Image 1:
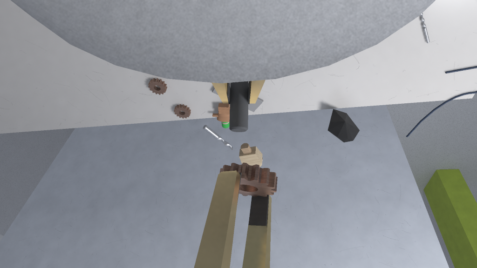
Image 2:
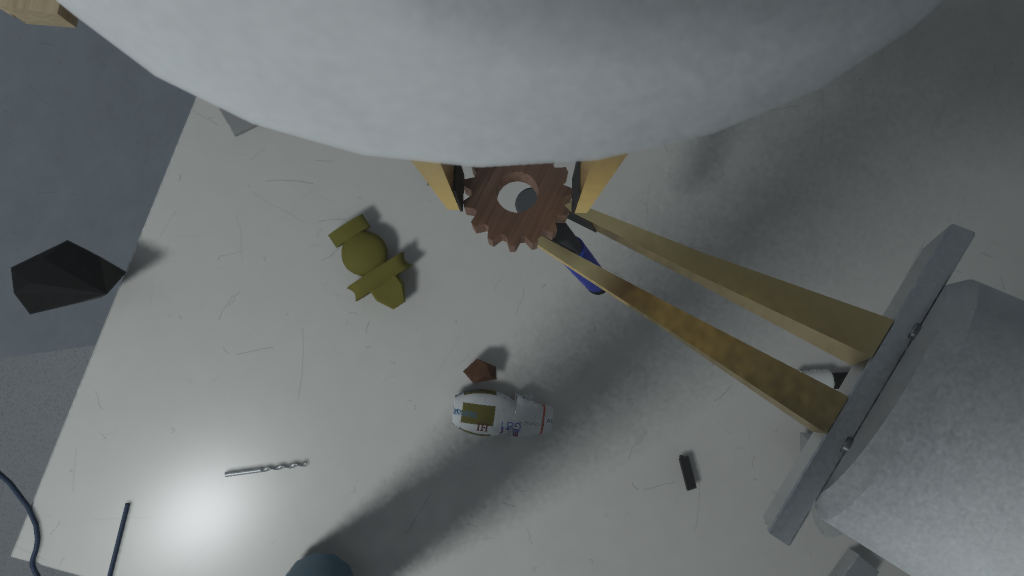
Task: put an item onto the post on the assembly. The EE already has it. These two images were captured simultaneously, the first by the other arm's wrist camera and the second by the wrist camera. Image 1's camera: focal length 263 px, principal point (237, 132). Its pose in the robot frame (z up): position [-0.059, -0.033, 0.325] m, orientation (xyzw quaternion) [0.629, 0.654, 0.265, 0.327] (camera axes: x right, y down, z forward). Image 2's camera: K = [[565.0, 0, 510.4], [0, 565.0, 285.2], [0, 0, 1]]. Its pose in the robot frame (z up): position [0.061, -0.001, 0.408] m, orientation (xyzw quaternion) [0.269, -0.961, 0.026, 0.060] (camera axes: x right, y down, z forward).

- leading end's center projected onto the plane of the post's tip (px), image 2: (541, 227)
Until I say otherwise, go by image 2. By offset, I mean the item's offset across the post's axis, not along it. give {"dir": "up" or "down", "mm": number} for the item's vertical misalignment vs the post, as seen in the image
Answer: {"dir": "down", "mm": 9.0}
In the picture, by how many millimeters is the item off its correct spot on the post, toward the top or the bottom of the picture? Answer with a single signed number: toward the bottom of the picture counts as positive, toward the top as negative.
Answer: +9.0 mm
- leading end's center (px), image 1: (248, 174)
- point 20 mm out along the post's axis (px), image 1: (238, 166)
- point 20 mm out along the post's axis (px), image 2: (509, 178)
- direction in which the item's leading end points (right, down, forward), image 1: [0.14, -0.87, 0.47]
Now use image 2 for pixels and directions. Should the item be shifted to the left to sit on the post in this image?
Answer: Yes
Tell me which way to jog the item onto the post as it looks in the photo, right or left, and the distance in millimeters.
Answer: Left, 3.7 millimeters
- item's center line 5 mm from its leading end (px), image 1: (247, 183)
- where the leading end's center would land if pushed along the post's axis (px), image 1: (248, 127)
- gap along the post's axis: 24.5 mm
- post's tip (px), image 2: (529, 201)
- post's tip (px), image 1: (238, 130)
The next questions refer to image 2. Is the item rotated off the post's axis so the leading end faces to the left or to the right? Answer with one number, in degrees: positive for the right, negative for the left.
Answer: -17
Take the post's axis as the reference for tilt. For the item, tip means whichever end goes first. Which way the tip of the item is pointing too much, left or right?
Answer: It points too much to the left.
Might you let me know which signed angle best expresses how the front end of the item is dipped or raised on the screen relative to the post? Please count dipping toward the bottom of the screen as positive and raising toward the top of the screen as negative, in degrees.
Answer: -3°
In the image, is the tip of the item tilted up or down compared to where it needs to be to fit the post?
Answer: up
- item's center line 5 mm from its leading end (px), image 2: (517, 195)
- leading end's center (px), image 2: (517, 200)
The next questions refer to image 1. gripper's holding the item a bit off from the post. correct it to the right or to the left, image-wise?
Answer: to the left
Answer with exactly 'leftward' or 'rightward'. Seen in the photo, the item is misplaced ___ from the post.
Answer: rightward
